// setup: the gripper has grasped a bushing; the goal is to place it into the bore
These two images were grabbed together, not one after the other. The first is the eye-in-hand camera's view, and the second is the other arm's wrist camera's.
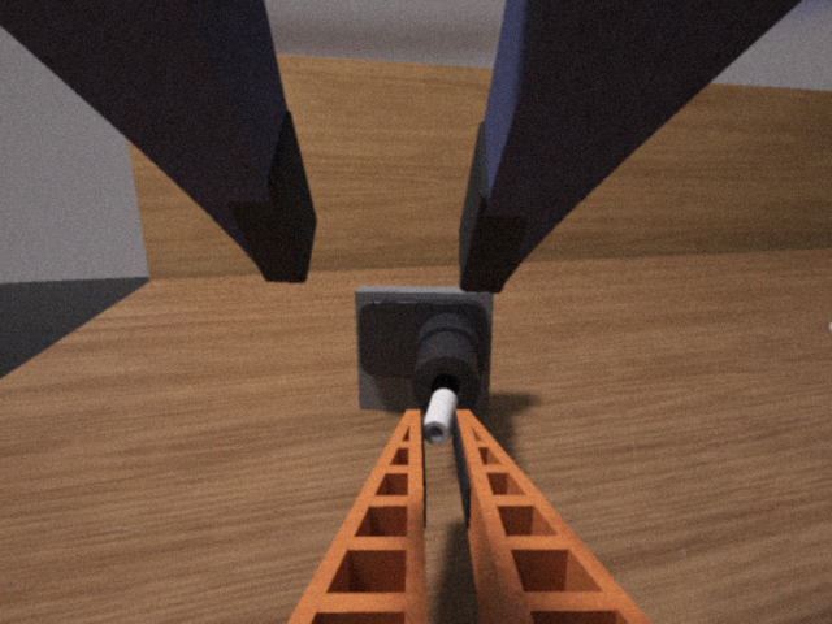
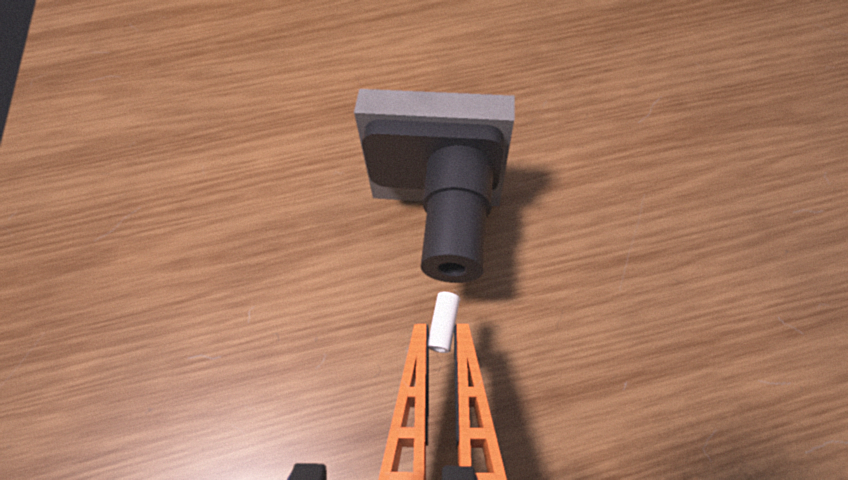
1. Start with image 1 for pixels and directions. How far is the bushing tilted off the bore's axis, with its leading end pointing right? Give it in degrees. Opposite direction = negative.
6

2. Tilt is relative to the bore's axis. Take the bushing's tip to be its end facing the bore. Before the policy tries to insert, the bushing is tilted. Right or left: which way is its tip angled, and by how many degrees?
Right, 6 degrees

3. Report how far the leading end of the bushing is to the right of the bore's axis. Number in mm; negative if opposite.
-0.2

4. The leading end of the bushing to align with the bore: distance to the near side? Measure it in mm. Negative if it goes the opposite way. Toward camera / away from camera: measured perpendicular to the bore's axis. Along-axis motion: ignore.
-0.9
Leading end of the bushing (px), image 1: [444, 400]
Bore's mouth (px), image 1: [445, 388]
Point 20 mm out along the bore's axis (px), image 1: [444, 414]
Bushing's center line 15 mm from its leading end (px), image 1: [438, 424]
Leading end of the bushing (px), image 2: [448, 296]
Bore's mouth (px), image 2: [451, 269]
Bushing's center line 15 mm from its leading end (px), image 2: [441, 335]
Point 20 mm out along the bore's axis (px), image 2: [447, 318]
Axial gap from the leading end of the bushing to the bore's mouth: 11.8 mm
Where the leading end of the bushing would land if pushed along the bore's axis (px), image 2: [451, 268]
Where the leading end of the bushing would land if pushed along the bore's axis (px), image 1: [445, 385]
